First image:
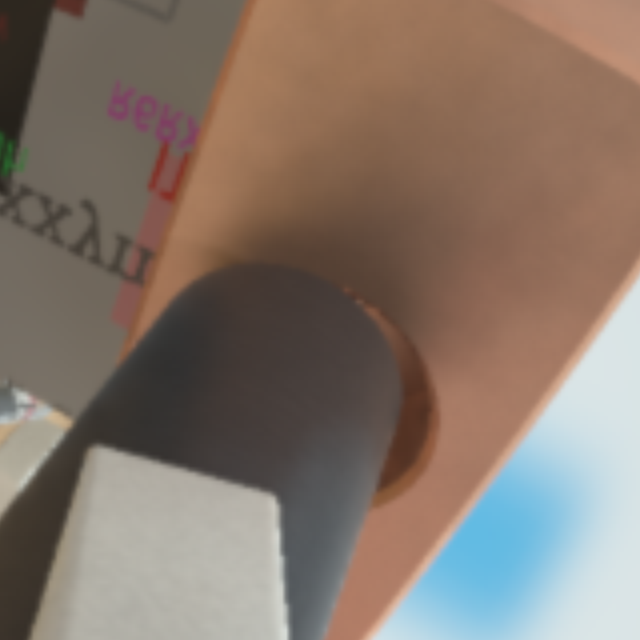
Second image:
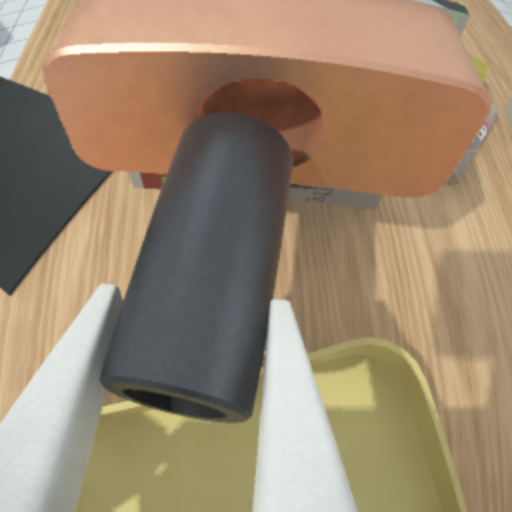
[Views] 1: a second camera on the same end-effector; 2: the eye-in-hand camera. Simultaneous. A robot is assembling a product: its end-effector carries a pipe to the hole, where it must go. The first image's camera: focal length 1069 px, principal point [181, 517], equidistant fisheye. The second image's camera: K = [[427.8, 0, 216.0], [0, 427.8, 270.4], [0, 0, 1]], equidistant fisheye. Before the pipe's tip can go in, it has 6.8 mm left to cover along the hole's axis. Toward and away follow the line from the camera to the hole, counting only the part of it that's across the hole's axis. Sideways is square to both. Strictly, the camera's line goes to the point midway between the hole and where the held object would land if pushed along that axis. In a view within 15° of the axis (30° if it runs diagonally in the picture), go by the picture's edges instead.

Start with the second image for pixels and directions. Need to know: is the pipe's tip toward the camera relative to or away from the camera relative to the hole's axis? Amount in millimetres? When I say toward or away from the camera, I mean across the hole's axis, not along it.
Away, 3.3 mm
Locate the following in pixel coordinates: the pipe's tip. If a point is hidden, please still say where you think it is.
[235, 156]
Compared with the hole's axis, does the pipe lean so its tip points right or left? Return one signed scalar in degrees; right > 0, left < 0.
5
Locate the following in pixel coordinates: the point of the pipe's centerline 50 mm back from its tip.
[186, 354]
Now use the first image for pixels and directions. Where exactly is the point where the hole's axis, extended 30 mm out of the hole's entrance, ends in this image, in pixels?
[196, 567]
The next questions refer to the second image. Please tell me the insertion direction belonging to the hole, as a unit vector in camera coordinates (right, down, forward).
[0.11, -0.91, 0.41]
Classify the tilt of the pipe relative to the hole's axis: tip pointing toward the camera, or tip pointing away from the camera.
Away
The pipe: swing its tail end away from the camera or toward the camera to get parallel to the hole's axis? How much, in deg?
Away, 3°
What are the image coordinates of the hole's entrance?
[261, 129]
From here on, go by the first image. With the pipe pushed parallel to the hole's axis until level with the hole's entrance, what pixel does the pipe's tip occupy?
[293, 352]
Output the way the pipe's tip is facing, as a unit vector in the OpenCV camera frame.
[0.33, -0.58, 0.75]
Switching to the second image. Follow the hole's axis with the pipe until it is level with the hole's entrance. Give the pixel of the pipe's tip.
[237, 136]
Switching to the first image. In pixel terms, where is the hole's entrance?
[299, 401]
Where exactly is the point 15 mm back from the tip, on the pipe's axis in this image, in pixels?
[232, 457]
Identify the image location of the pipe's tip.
[272, 383]
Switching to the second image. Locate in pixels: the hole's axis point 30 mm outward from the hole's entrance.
[253, 234]
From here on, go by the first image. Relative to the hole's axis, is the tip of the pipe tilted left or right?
Left
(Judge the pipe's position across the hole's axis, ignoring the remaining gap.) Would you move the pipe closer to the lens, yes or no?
No
